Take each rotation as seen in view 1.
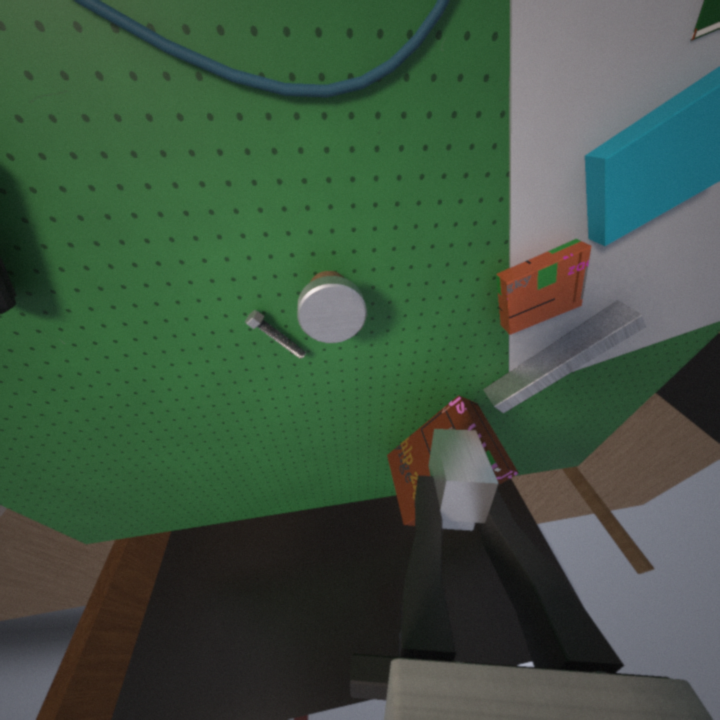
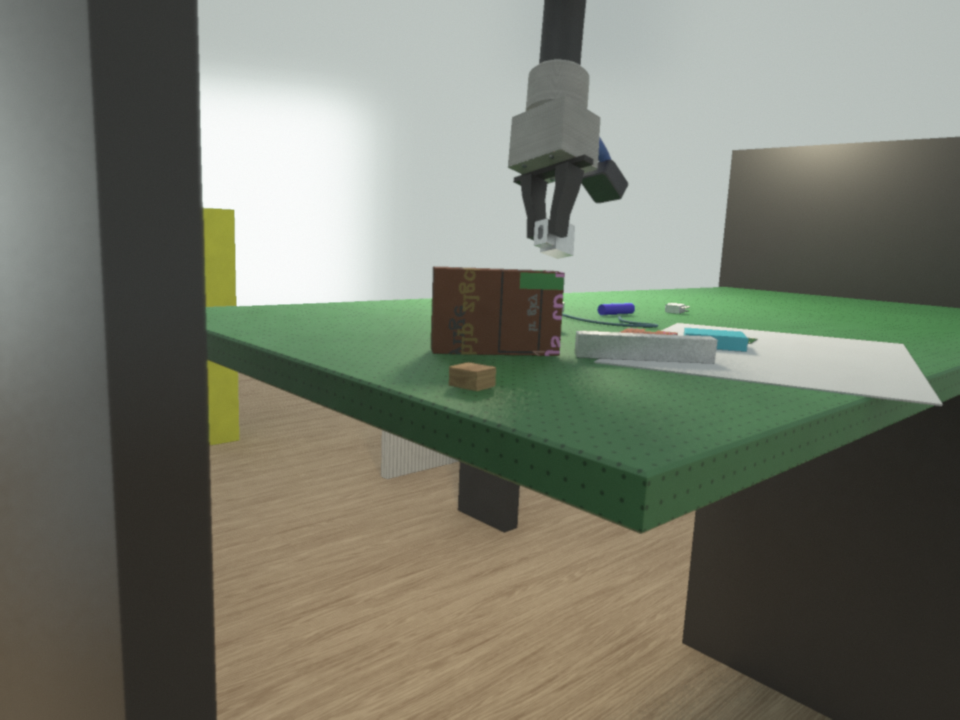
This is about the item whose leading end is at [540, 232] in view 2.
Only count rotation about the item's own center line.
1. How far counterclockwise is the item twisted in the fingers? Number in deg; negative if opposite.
-0.9
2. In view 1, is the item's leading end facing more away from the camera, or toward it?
Away
